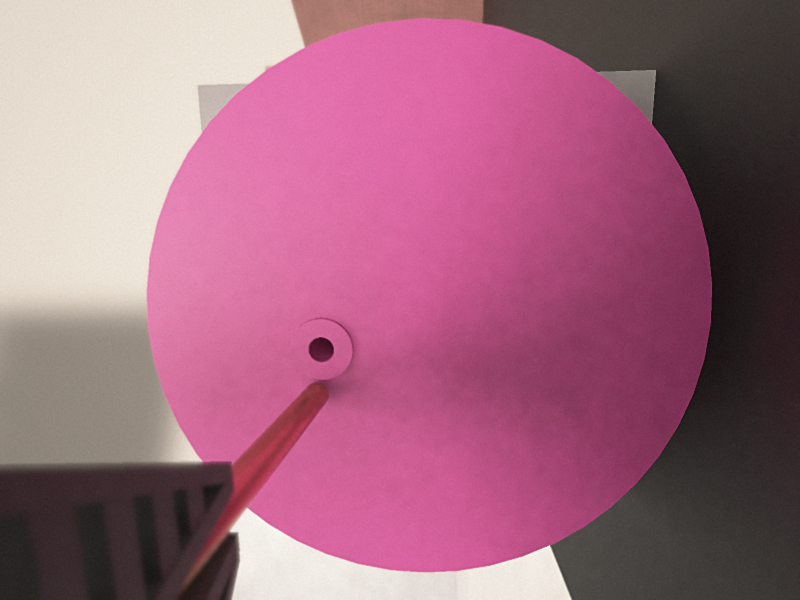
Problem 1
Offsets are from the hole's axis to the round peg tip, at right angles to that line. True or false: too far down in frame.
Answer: True
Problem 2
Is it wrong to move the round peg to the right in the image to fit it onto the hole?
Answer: No
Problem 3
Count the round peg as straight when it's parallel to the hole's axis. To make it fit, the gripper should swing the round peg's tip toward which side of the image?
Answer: Left
